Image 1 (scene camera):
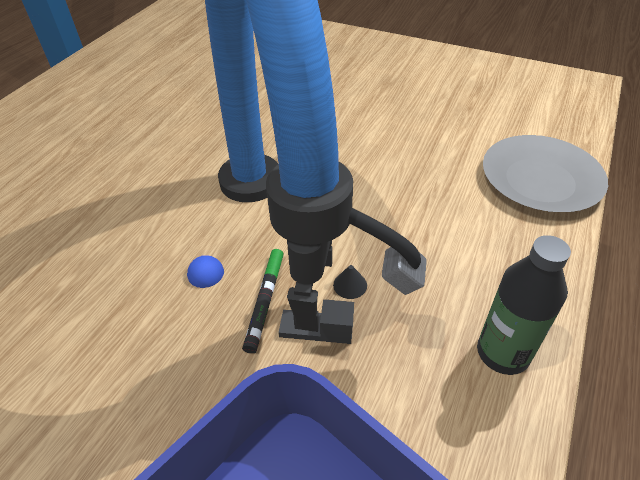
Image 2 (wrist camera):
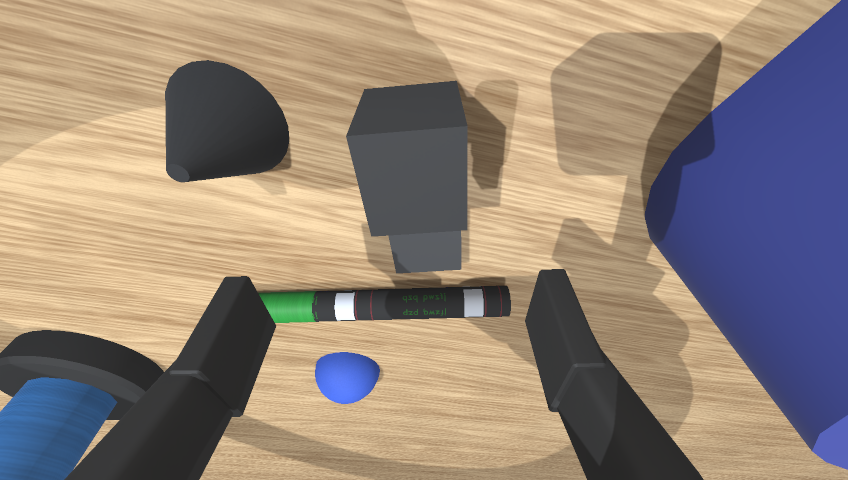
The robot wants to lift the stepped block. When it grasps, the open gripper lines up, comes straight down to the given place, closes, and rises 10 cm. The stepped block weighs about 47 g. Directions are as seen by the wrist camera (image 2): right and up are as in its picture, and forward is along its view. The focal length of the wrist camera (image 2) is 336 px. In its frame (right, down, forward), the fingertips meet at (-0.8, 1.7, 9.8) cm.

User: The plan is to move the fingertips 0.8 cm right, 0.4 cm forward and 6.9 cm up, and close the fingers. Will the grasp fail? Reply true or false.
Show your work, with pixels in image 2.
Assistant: Open fingertips: (295, 73) and (552, 64)
Their height above the table: 0.7 cm
Way in: clear.
The fingers overlap it by 2.9 cm from their tips.
Width at the pads: 3.0 cm
Once gripped, the pads press on it head-on.
Weight: about 47 g
Center of mass: (417, 180), 2.7 cm horizontally from the middle of where it's gripped
The pads can hold that.
Answer: false

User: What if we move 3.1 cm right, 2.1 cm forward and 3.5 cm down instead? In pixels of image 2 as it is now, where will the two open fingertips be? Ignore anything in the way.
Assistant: (380, 388) and (600, 384)

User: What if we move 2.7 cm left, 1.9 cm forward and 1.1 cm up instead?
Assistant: (214, 260) and (437, 255)

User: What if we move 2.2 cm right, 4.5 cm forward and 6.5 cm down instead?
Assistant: (365, 435) and (548, 432)

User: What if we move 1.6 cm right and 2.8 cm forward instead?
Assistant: (341, 288) and (549, 284)

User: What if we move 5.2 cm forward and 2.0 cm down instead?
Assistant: (319, 325) and (493, 321)

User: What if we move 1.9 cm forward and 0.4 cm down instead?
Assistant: (290, 303) and (514, 298)
